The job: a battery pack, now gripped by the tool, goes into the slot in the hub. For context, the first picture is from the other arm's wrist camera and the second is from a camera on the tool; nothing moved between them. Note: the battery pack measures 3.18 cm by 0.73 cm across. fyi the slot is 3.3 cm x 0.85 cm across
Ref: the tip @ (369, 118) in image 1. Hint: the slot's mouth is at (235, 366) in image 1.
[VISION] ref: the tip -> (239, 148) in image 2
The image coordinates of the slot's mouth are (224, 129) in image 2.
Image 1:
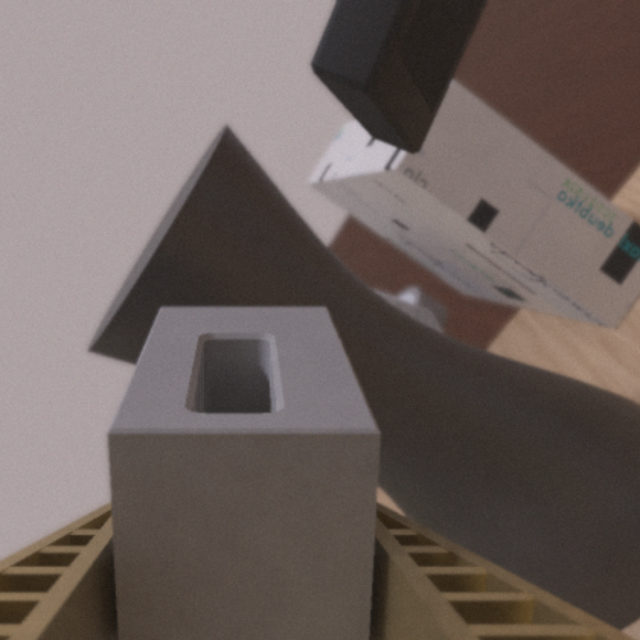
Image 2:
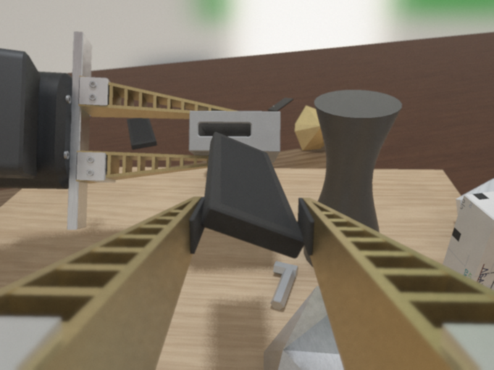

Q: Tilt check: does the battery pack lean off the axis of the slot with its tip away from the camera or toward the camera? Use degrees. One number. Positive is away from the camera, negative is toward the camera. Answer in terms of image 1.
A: -7

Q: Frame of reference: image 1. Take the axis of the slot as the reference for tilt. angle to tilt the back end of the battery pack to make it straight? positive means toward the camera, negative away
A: +7°

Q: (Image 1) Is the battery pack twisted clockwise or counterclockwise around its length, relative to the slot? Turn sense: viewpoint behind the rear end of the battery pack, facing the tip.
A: Clockwise

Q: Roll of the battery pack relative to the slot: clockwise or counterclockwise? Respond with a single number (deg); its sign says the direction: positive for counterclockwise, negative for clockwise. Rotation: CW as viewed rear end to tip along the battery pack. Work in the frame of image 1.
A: -22

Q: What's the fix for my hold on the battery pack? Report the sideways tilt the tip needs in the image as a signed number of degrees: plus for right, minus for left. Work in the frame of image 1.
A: 23°

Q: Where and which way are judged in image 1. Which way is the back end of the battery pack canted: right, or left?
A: It's canted right.

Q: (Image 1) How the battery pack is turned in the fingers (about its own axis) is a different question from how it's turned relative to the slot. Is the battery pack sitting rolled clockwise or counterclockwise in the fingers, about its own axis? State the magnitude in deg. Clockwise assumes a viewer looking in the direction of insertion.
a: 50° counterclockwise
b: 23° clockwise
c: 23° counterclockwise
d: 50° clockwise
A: b

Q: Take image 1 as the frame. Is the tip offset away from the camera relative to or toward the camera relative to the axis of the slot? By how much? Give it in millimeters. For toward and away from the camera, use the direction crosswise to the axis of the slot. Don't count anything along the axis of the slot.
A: Away, 11 mm
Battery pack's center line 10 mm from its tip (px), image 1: (407, 31)
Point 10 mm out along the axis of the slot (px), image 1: (235, 278)
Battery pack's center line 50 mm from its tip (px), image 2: (244, 178)
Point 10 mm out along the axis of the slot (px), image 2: (223, 126)
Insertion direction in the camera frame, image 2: [0.02, 0.04, 1.00]
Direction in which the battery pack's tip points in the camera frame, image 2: [-0.07, -0.35, 0.93]
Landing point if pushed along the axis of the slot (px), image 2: (240, 154)
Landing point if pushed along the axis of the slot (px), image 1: (359, 345)

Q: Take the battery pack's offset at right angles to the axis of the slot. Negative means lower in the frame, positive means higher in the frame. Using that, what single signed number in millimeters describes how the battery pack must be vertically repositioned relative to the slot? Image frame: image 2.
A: +15 mm

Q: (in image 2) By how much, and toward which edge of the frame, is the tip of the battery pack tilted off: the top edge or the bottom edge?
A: 23° toward the top edge

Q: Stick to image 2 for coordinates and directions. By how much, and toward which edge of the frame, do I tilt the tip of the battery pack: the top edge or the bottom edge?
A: 23° toward the bottom edge
